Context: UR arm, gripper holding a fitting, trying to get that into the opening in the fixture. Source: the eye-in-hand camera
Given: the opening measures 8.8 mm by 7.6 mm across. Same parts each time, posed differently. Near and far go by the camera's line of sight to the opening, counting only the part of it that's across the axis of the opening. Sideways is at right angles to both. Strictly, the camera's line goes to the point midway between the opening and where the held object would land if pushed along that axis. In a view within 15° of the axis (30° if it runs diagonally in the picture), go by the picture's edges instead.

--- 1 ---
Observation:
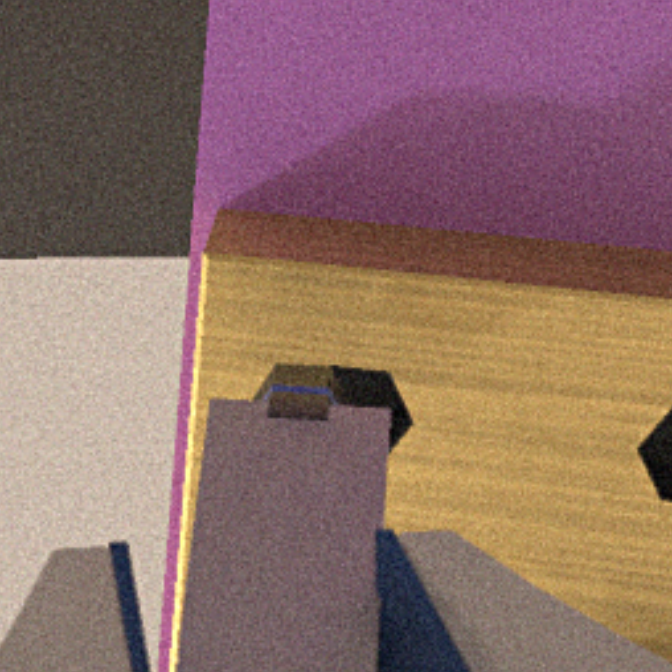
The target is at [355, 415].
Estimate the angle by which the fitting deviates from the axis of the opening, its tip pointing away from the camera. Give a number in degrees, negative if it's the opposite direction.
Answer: 0.0
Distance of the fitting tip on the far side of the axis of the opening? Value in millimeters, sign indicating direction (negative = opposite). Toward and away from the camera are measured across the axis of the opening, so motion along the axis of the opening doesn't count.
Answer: -3.5
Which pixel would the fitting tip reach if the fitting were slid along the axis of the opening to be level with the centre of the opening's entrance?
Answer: [304, 369]

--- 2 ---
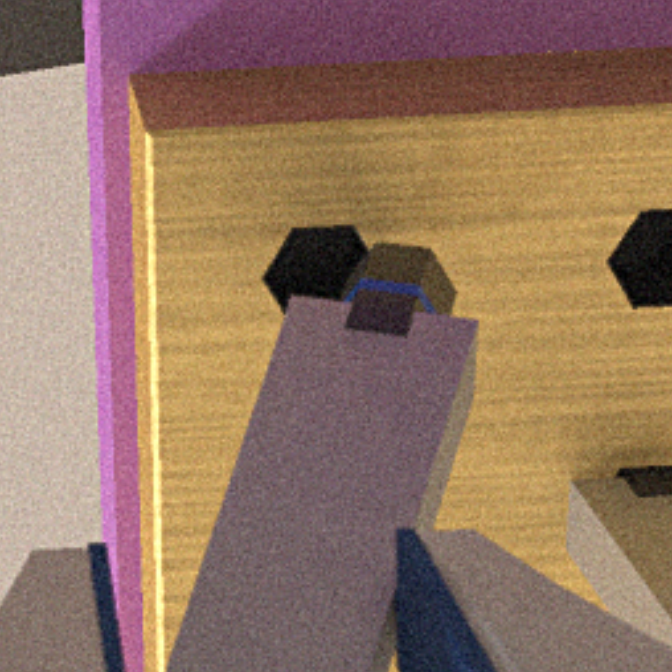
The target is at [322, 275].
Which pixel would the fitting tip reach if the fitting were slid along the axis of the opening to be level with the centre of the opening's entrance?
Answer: [384, 252]

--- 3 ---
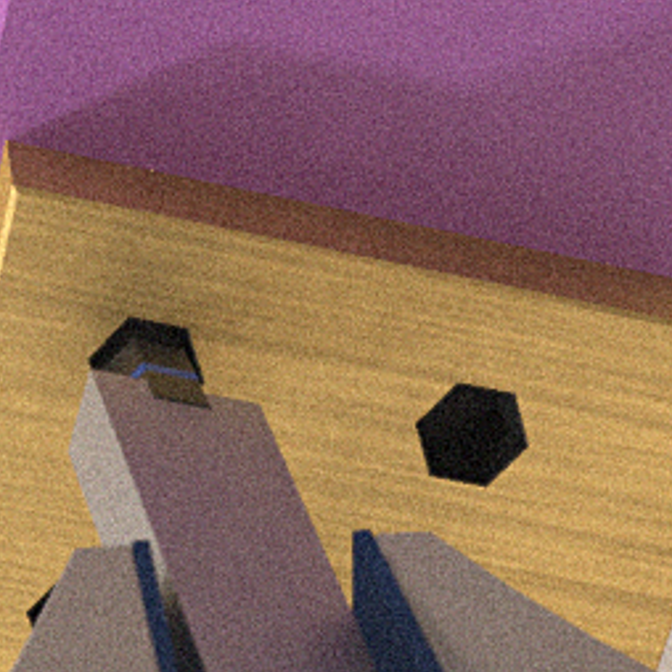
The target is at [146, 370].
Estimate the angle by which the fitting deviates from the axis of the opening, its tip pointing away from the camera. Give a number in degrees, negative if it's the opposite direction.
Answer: -1.9
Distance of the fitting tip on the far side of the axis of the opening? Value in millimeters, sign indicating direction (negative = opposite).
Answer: 0.2
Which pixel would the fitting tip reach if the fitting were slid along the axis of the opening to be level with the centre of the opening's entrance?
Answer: [142, 374]

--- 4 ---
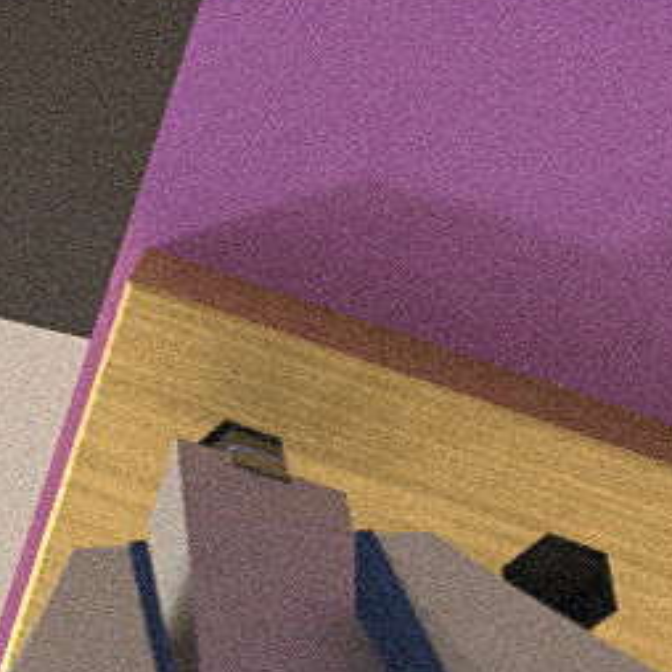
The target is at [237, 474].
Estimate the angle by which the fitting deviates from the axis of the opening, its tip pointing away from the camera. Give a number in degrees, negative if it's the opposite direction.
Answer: 4.8
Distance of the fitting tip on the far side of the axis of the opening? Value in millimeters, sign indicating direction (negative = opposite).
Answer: -1.7
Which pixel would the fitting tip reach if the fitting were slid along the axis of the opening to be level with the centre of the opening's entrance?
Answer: [246, 454]

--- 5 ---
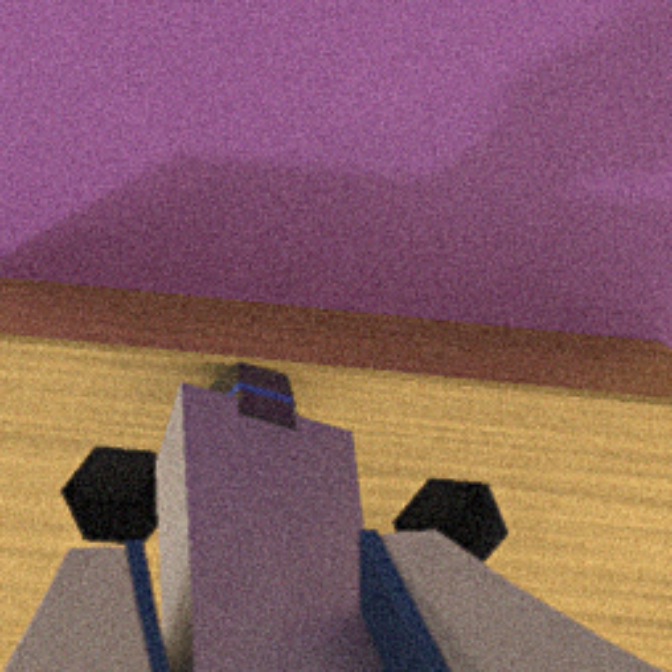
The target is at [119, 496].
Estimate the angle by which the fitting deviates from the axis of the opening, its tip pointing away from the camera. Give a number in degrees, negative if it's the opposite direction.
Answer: 2.8
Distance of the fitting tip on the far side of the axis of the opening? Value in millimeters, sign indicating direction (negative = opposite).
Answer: -4.9
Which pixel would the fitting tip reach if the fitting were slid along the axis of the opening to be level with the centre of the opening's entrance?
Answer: [246, 397]

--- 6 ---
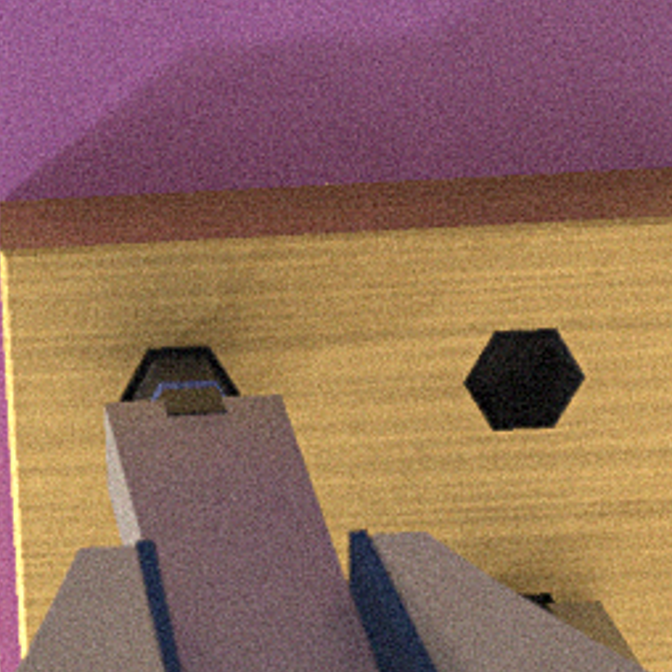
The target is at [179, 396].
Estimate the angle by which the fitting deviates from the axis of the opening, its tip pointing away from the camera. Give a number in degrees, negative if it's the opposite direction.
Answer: 0.0
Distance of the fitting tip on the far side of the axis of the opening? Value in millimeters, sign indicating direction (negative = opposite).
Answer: 0.0
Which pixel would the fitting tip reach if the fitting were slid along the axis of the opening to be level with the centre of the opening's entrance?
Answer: [179, 396]

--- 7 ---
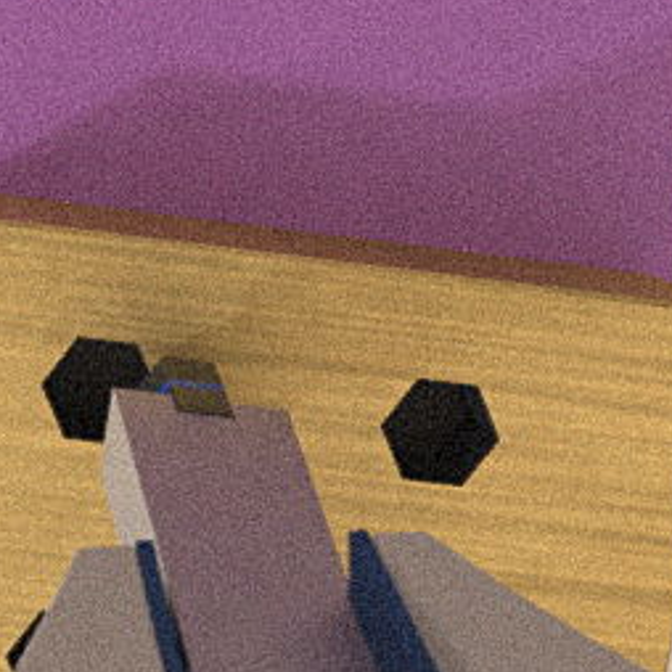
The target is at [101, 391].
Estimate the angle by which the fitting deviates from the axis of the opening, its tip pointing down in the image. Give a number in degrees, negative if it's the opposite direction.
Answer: -6.1
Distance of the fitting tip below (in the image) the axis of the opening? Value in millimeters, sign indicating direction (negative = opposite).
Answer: 0.5
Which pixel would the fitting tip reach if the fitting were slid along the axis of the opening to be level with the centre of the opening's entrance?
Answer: [179, 397]
